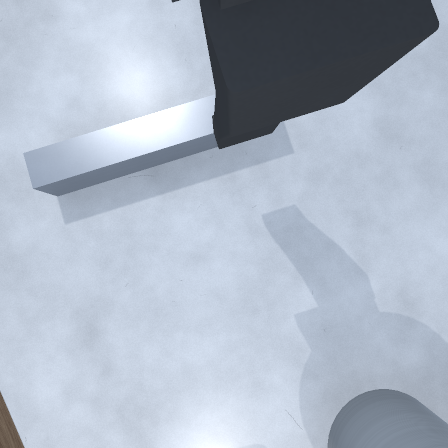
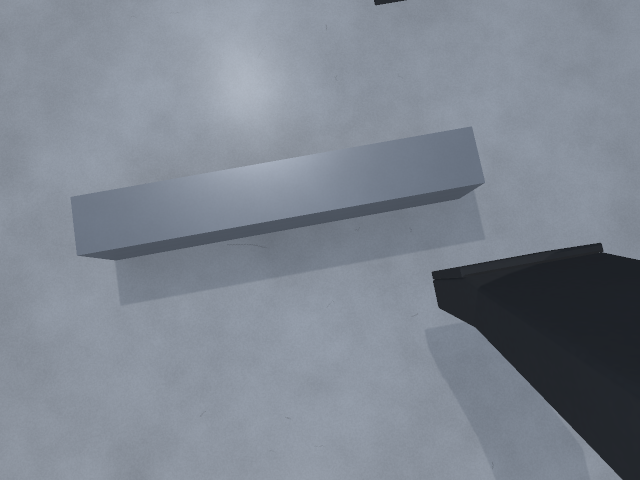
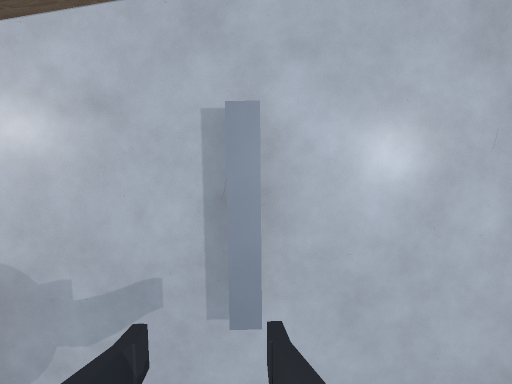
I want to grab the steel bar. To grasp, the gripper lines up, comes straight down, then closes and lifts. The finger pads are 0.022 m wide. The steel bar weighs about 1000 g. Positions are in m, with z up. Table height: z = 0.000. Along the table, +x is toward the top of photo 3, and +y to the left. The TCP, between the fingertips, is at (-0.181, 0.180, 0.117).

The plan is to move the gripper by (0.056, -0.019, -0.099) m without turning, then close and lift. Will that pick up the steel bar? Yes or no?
Yes
